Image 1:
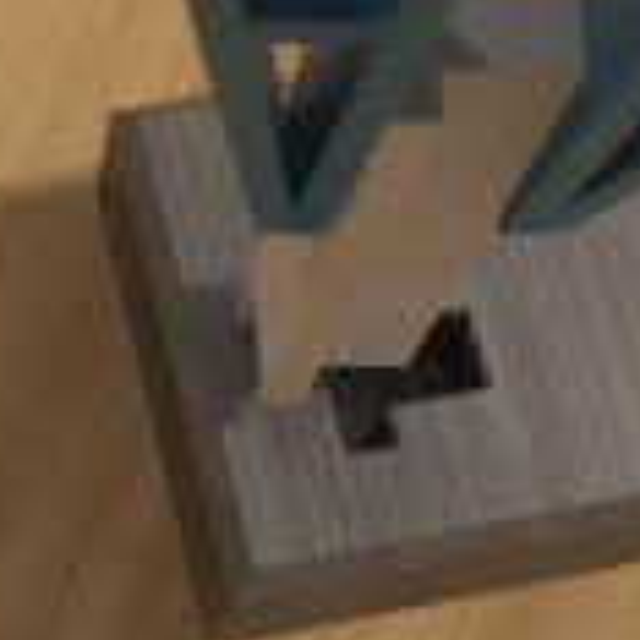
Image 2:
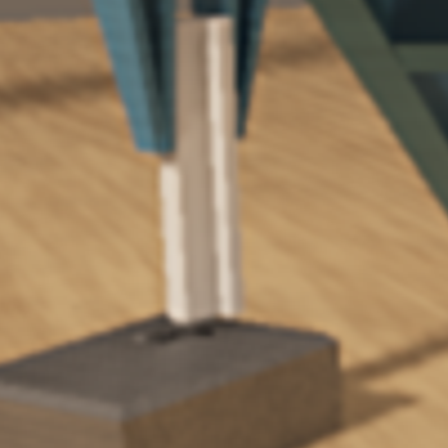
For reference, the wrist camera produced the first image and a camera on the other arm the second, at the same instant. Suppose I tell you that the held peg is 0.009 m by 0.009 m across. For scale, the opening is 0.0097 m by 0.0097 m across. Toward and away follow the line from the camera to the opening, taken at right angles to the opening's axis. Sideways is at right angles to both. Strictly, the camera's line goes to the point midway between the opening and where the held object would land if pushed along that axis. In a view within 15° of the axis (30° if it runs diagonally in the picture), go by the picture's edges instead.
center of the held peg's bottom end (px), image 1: [331, 334]
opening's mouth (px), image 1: [401, 362]
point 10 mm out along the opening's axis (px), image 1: [432, 310]
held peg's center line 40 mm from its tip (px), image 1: [463, 65]
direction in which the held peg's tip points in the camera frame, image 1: [0.00, 0.39, 0.92]
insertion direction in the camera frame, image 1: [0.00, 0.39, 0.92]
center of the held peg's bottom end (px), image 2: [202, 314]
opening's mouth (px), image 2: [173, 334]
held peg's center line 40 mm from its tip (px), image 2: [187, 46]
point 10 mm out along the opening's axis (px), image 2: [169, 268]
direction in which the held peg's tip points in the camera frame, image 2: [0.01, 0.97, 0.25]
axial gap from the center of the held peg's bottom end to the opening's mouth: 2 mm
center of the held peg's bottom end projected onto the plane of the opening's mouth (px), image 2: [202, 329]
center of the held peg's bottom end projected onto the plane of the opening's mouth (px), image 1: [325, 345]

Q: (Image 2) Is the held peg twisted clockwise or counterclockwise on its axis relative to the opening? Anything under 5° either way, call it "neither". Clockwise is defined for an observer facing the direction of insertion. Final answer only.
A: clockwise

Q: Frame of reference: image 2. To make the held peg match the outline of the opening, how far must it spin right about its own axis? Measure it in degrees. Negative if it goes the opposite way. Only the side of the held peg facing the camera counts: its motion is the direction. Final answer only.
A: 11.3

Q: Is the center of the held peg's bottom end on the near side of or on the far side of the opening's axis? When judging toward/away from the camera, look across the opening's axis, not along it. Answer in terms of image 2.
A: far side

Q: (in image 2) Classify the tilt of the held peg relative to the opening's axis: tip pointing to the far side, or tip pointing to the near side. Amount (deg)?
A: 0.0°

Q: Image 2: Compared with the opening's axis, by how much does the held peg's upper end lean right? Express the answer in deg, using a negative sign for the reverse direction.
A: 0.0
